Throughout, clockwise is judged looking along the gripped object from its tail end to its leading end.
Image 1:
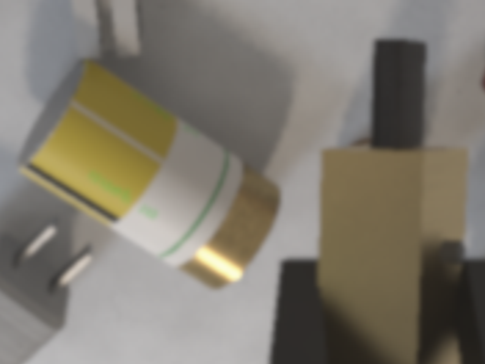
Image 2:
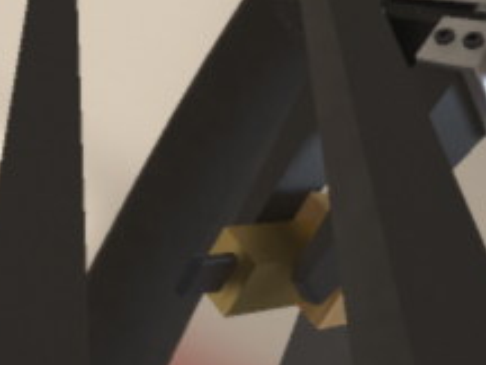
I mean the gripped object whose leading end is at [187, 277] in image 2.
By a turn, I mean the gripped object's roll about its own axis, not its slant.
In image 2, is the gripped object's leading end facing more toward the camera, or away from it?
Toward
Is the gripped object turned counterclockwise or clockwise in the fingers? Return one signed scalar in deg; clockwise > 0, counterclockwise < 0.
-28
